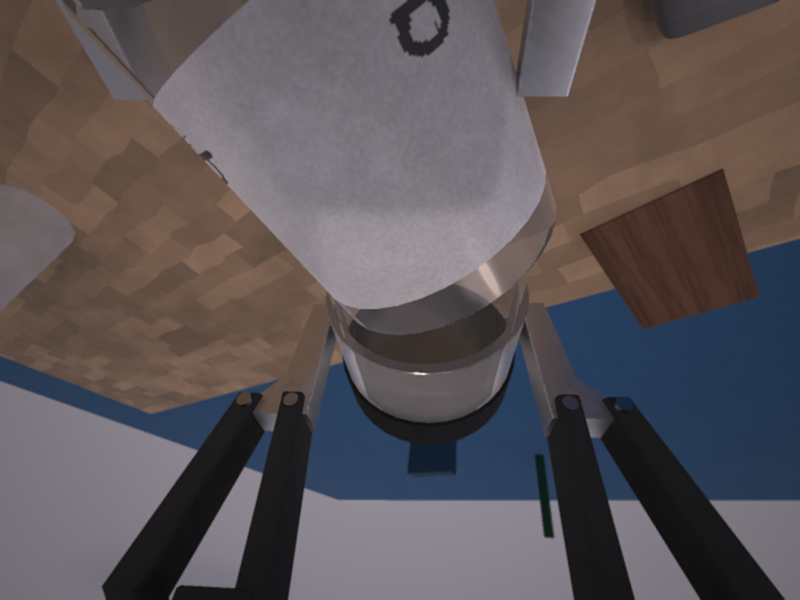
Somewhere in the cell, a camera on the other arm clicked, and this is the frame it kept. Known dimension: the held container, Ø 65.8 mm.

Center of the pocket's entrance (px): [424, 284]
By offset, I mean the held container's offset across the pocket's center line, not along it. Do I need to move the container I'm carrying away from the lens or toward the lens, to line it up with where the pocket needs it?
I need to move it away from the lens.
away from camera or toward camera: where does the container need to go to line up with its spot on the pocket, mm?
away from camera, 8.6 mm
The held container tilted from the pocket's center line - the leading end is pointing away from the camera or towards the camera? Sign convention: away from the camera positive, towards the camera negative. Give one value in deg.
-5.5
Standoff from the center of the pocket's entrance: 24.9 mm
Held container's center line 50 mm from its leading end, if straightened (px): [442, 49]
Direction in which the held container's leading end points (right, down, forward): [0.50, 0.64, 0.58]
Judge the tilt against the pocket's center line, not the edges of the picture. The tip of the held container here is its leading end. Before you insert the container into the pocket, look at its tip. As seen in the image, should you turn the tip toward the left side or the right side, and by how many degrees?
The left side, 25.8 degrees
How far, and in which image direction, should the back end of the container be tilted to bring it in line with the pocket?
25.8° to the right
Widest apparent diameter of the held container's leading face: 216 px
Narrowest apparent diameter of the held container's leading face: 117 px
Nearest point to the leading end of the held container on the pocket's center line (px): [423, 230]
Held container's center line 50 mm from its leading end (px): [340, 80]
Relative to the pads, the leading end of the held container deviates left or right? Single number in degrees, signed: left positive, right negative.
-26.3
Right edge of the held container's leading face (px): [546, 204]
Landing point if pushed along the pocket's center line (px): [439, 302]
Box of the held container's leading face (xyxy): [354, 182, 549, 332]
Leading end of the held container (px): [440, 248]
